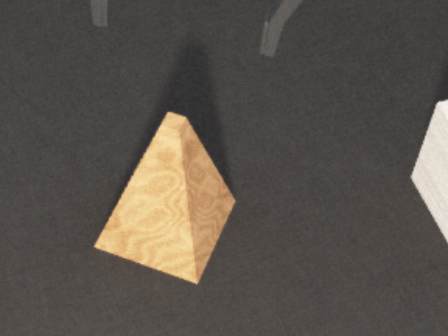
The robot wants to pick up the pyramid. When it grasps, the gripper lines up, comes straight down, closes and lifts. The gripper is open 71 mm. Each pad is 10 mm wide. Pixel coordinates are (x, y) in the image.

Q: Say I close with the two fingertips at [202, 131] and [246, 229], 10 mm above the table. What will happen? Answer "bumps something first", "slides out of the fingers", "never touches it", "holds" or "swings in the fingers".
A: slides out of the fingers
